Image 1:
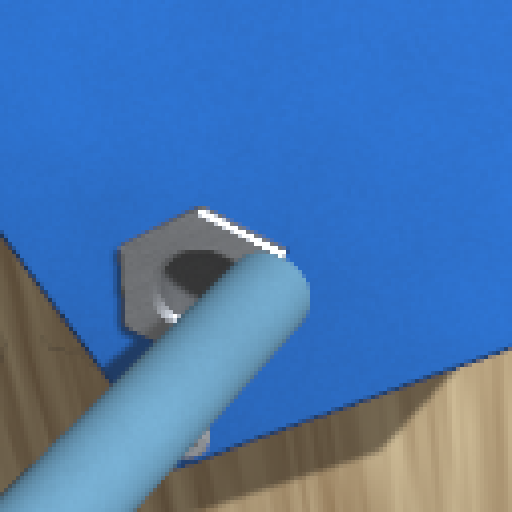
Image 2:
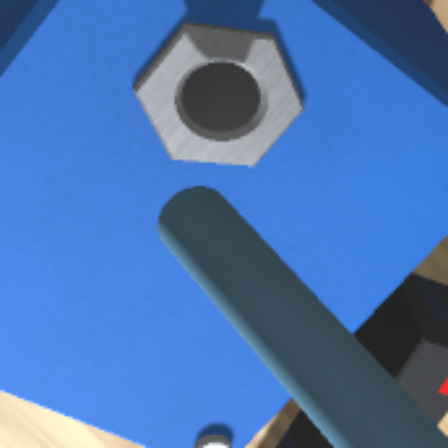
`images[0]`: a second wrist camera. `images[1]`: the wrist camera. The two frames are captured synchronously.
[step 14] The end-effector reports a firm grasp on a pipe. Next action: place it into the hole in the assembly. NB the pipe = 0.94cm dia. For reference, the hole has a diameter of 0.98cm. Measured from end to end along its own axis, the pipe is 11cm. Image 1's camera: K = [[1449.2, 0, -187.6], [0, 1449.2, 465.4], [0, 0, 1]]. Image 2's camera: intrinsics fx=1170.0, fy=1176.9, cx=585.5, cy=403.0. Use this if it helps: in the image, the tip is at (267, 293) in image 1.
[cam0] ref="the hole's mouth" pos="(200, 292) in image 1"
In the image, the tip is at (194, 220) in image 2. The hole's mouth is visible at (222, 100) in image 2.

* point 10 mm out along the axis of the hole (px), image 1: (185, 341)
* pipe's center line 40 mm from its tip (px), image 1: (76, 495)
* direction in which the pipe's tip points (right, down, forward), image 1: [0.61, -0.51, 0.61]
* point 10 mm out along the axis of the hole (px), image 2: (235, 141)
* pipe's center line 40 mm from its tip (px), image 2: (356, 403)
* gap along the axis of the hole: 11.2 mm
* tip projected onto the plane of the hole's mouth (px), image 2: (181, 172)
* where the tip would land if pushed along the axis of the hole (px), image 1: (281, 238)

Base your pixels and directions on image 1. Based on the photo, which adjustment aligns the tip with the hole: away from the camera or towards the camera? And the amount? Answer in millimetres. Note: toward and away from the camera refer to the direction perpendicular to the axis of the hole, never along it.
away, 9.3 mm

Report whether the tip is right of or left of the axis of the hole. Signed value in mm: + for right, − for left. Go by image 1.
+6.8

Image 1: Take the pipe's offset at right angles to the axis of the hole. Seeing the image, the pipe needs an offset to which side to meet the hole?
The left

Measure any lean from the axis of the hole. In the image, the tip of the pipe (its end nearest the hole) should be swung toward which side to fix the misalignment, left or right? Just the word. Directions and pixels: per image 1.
left
